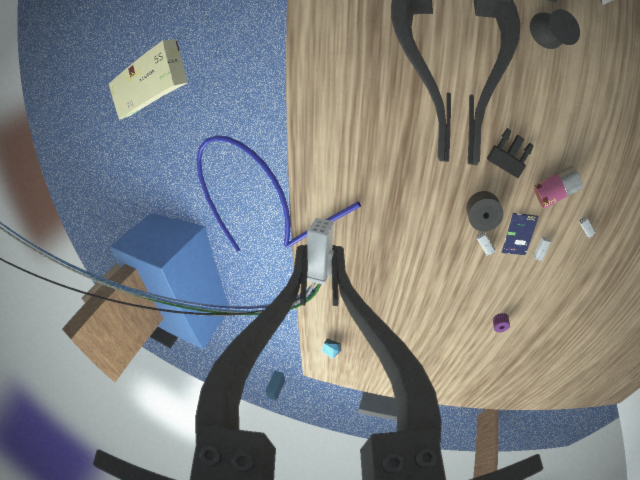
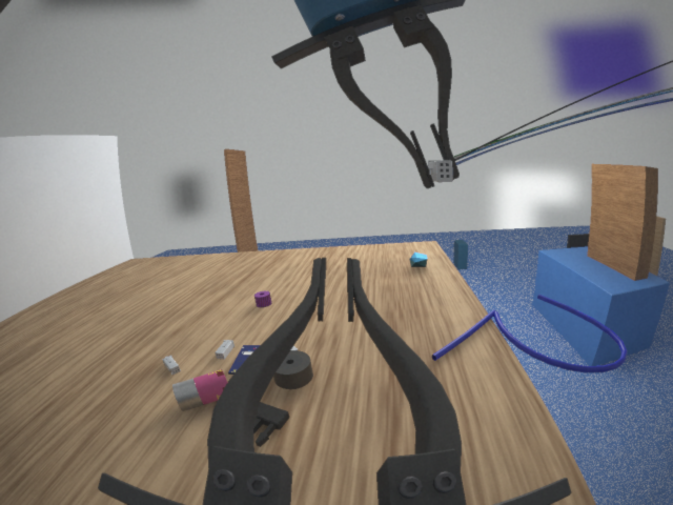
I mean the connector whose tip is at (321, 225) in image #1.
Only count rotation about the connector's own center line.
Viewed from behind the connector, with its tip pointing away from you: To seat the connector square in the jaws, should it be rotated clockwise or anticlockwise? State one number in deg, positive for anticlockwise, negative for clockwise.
-17.2

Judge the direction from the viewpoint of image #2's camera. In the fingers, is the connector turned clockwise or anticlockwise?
clockwise

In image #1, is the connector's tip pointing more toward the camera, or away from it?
toward

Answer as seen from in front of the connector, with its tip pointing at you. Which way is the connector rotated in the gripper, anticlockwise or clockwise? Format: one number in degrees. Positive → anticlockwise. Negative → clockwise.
-17.2

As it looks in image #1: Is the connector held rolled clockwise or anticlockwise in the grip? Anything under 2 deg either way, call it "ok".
clockwise
